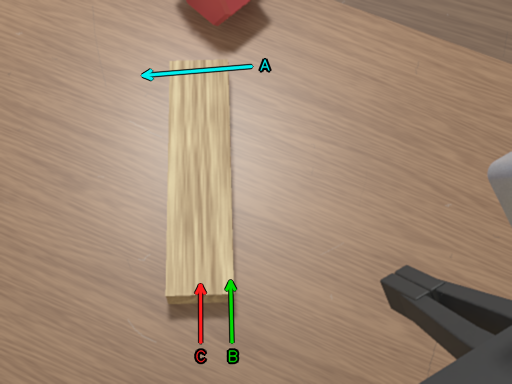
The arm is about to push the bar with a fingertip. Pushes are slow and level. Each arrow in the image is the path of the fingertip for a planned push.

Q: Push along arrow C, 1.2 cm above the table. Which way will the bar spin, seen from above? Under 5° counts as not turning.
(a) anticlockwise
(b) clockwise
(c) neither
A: c
